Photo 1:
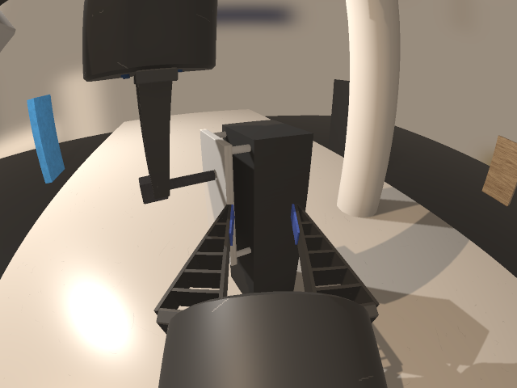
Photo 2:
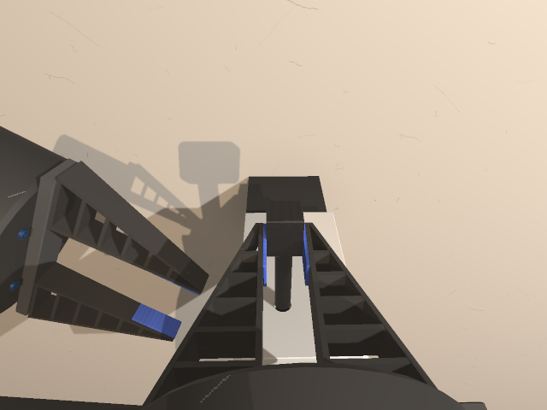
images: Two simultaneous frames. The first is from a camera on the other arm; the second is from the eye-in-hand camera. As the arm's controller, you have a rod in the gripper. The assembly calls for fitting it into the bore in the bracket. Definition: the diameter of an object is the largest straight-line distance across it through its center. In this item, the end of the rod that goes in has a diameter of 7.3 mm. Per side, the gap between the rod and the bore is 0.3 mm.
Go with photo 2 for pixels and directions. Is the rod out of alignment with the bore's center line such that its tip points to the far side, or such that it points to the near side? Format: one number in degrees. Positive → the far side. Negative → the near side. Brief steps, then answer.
Tip at (282, 303)
50 mm back along its center line: (284, 216)
If it were straight, that would be at (284, 216)
The difference has a component of 0.0 px to the far side
At about 1.6 px/mm, that's 0.0 / 1.6 = 0.0 mm
Its tail end leans asin(0.0 / 50) = 0° that way
=> 0
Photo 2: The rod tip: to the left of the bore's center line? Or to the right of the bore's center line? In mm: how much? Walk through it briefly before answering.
Tip at (282, 303), bore at (282, 304)
Gap along the axis ≈ 1.2 mm
Pushed straight in, it lands at (282, 304)
Its miss has a component of 0.0 px right
Scale that way ≈ 2.17 px/mm
Offset = 0.0 / 2.17 = 0.0 mm
=> 0.0 mm
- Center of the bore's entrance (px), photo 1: (215, 174)
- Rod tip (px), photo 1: (213, 175)
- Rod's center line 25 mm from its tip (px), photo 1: (179, 182)
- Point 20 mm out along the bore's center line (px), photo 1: (188, 180)
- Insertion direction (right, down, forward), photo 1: [0.88, -0.21, 0.43]
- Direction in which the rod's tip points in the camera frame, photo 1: [0.88, -0.22, 0.43]
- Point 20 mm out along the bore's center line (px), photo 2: (283, 274)
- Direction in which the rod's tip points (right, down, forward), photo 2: [-0.01, 0.81, 0.59]
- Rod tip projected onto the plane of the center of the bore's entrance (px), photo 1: (215, 174)
